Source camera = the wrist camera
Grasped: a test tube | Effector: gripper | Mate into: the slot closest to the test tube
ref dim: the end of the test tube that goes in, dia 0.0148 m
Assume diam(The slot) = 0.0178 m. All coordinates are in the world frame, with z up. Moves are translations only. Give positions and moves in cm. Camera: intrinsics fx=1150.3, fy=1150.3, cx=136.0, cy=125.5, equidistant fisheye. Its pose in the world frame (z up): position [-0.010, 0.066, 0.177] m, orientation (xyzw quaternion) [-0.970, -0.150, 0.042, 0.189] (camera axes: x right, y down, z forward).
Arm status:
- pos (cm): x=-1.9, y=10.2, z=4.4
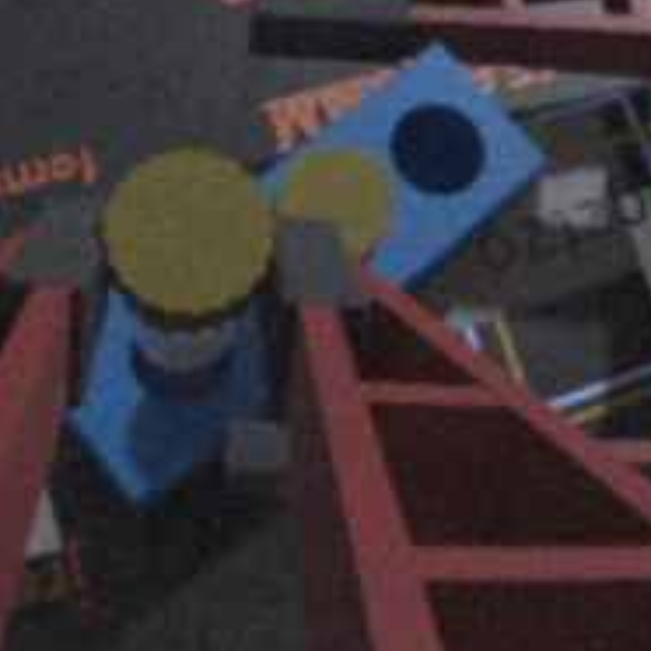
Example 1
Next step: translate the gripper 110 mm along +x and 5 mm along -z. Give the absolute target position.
x=9.1, y=10.2, z=3.9
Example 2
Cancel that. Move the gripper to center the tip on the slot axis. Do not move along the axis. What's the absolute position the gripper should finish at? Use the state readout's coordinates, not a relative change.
x=-1.9, y=10.2, z=4.4
